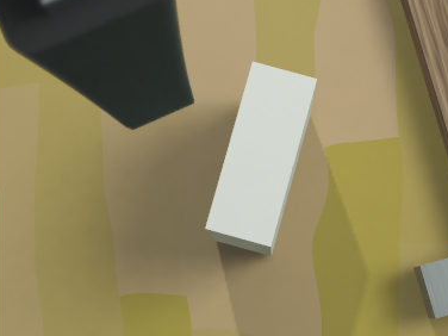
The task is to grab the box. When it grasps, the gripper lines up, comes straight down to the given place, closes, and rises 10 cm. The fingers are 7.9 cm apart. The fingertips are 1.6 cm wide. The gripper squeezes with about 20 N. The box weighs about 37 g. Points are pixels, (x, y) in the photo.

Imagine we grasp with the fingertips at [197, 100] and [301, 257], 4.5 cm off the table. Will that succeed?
Yes
